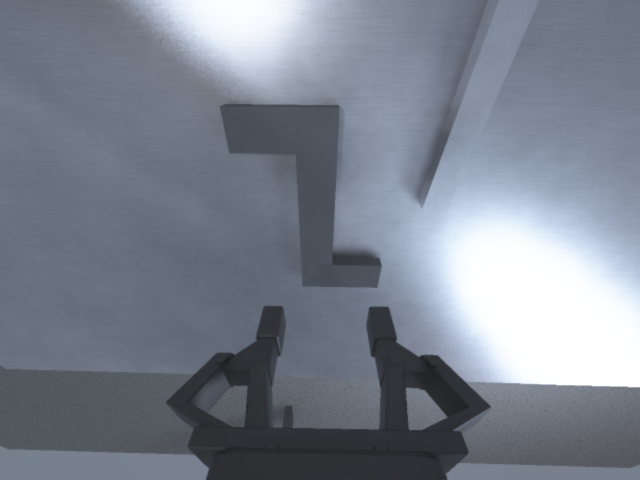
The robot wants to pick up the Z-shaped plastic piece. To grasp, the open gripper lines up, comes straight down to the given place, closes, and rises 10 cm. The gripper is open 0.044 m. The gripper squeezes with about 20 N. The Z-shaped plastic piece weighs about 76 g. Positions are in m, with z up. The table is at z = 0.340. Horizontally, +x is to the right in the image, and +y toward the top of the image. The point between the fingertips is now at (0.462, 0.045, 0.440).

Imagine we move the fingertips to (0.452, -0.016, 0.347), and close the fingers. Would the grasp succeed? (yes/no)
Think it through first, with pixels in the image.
Open fingertips: (292, 276) and (336, 277)
Their height above the table: 0.007 m
Way in: a finger hits the Z-shaped plastic piece at (338, 286).
Answer: no

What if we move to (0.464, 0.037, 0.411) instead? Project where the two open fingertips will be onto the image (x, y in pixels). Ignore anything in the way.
(294, 286) and (362, 287)

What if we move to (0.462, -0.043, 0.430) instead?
(296, 377) and (352, 378)

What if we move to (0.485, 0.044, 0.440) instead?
(328, 317) and (411, 318)

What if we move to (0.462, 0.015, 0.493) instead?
(273, 465) and (377, 467)

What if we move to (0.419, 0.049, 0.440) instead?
(204, 309) and (287, 310)

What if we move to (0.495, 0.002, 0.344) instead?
(336, 261) and (382, 261)

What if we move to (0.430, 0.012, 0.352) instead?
(266, 258) and (314, 258)

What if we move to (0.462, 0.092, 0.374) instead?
(292, 185) and (361, 184)
